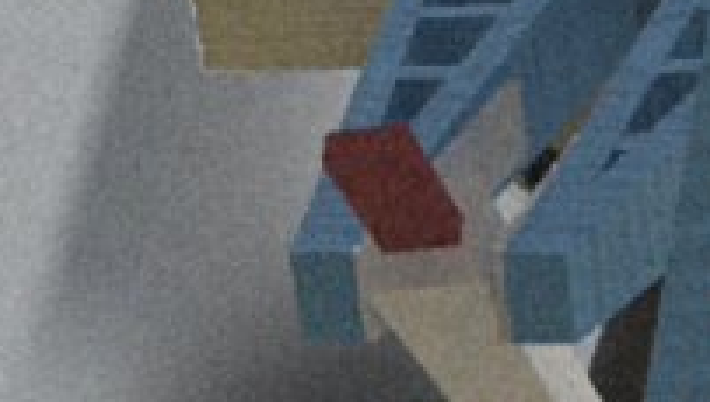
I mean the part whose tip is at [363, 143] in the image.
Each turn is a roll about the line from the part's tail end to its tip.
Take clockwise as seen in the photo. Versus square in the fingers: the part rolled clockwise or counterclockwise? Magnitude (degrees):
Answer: 7° counterclockwise

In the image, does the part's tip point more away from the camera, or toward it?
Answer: Toward

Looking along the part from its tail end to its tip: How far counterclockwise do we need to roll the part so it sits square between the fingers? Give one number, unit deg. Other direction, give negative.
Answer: 7
